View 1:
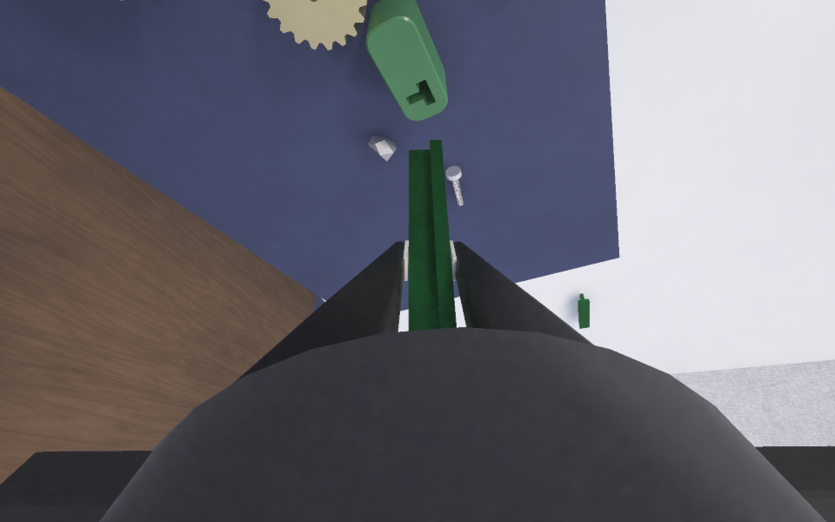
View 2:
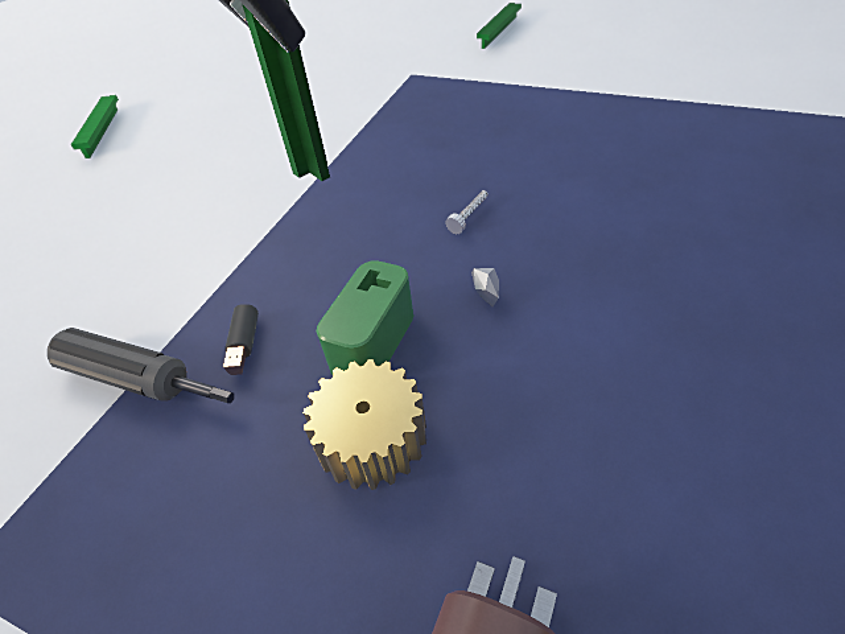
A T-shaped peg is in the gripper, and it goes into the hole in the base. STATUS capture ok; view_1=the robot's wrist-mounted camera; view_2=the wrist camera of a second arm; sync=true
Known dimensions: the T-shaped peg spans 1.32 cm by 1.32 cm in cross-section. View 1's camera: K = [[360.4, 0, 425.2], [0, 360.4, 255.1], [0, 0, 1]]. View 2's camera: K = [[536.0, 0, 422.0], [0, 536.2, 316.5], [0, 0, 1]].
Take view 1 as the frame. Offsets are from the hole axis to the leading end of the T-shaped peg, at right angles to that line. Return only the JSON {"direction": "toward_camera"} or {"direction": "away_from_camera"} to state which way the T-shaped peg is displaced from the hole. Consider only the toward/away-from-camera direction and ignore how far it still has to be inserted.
{"direction": "toward_camera"}
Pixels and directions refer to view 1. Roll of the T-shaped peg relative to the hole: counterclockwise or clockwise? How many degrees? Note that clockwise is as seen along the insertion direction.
26° clockwise
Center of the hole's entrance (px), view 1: (419, 96)
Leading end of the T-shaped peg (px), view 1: (424, 153)
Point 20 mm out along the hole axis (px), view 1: (419, 117)
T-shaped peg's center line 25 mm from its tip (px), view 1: (426, 197)
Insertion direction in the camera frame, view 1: [-0.03, -0.82, 0.58]
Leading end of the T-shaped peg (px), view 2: (316, 172)
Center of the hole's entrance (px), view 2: (376, 282)
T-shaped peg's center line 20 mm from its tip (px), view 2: (303, 123)
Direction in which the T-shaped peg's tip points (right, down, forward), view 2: [0.08, 0.67, 0.74]
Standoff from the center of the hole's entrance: 68 mm
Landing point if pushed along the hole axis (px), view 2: (349, 297)
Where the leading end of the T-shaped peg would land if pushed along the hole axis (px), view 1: (421, 68)
